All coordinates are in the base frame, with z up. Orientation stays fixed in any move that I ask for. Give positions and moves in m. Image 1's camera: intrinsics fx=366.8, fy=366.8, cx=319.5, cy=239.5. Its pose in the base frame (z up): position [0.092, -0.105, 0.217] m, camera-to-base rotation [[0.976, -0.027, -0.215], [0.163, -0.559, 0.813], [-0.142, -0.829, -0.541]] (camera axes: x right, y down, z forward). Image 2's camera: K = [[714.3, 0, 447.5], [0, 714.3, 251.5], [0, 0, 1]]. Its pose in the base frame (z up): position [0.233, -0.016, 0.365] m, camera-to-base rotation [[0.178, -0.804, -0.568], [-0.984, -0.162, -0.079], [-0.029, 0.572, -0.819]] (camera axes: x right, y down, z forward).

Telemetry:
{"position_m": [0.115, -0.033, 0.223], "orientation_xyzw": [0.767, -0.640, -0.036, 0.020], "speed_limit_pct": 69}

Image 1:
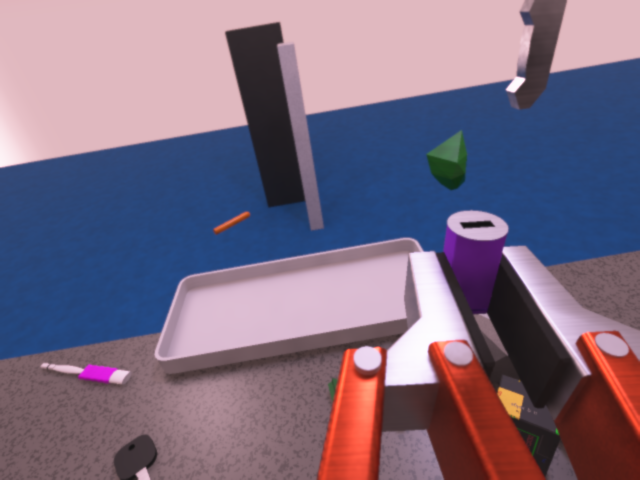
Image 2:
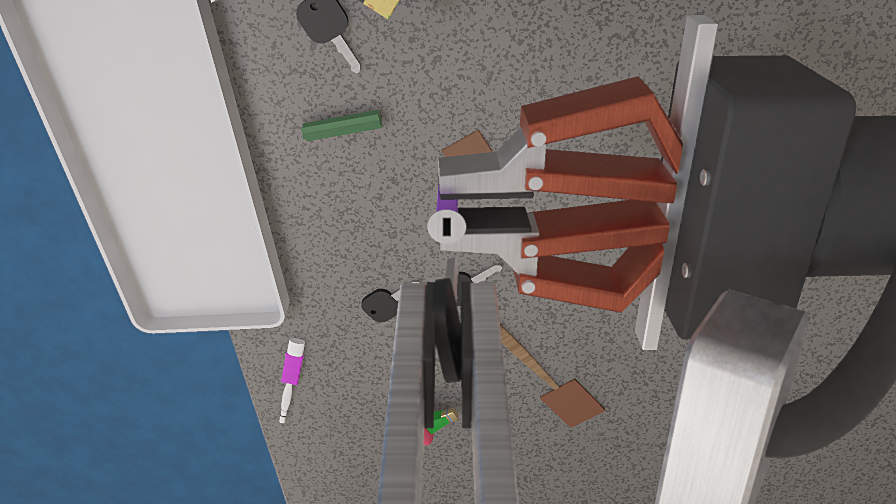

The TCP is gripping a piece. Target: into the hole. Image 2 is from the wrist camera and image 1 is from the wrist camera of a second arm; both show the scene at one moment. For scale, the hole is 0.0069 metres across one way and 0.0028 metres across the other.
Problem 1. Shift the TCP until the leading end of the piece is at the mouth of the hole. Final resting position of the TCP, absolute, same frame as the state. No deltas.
[0.110, -0.031, 0.198]

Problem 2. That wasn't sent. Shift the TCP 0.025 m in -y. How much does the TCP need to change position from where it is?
[0.000, -0.025, 0.000]
